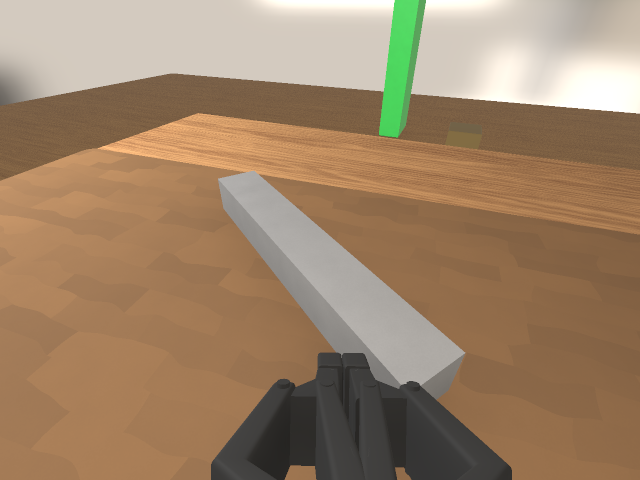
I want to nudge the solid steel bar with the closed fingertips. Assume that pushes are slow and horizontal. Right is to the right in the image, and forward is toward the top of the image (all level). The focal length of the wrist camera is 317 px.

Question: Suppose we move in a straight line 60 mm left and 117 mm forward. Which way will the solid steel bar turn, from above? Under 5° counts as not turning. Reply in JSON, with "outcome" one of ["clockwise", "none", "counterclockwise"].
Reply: {"outcome": "none"}
